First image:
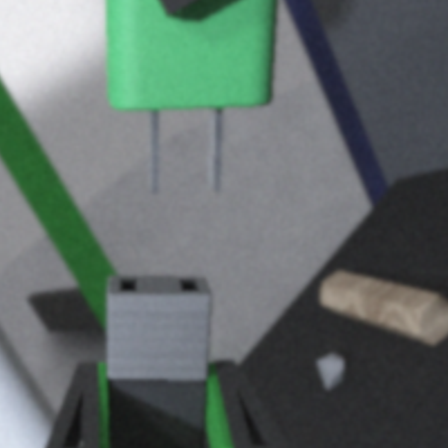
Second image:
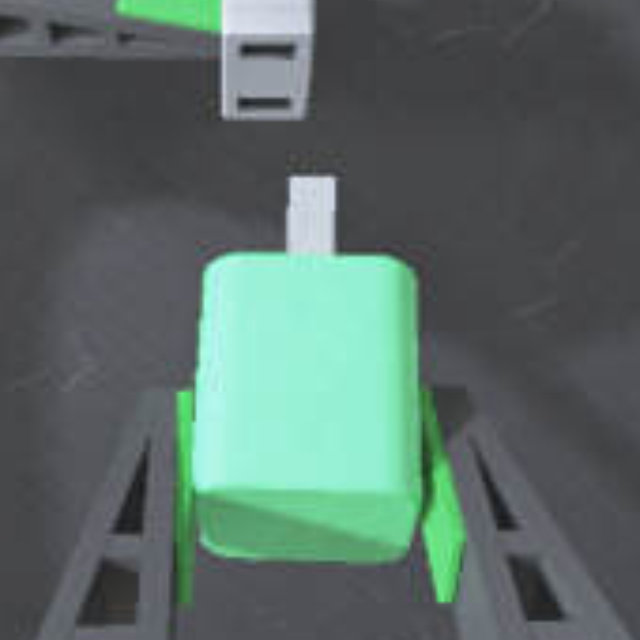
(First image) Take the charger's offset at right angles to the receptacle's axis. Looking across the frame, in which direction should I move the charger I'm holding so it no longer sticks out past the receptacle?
To the left.

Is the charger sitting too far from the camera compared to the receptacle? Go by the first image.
Yes

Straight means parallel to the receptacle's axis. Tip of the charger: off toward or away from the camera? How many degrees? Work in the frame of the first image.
Away, 3°
